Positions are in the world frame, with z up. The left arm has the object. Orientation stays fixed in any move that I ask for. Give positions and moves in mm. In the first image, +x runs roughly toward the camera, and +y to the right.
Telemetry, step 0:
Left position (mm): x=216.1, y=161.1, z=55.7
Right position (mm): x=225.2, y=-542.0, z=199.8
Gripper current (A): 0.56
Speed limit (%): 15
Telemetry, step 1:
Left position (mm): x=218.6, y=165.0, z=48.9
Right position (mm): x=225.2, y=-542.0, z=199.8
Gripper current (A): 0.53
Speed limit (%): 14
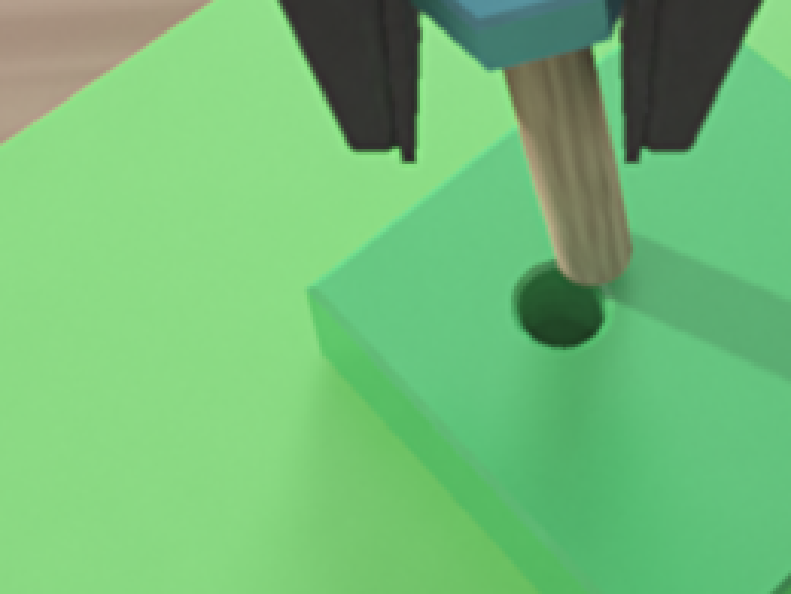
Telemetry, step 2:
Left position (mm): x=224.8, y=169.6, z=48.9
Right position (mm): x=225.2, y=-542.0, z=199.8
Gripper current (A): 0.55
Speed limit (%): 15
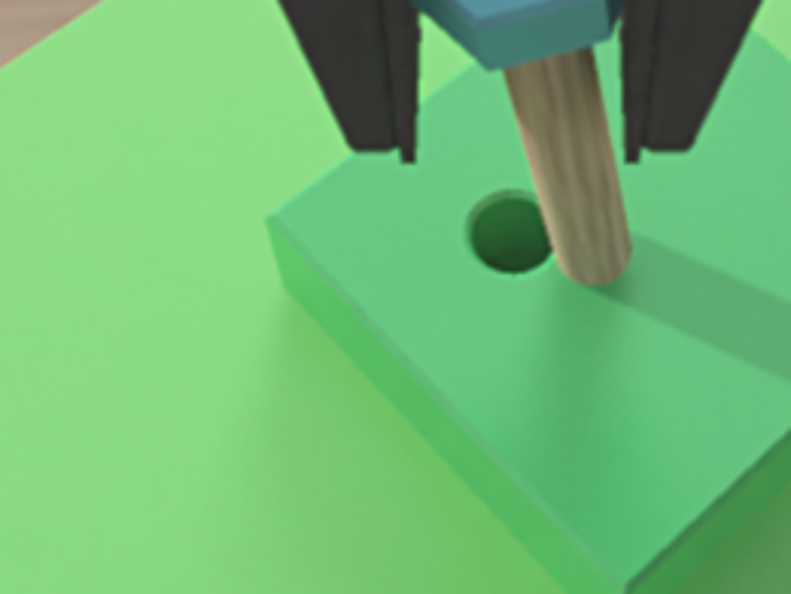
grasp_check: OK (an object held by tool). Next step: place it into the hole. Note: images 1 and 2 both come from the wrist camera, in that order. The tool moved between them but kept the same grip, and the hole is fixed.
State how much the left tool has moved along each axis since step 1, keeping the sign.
x=6.2, y=4.6, z=0.0
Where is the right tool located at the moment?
x=225.2, y=-542.0, z=199.8
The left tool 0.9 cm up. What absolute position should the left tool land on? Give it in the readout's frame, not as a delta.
x=224.8, y=169.6, z=57.9
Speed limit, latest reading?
15%
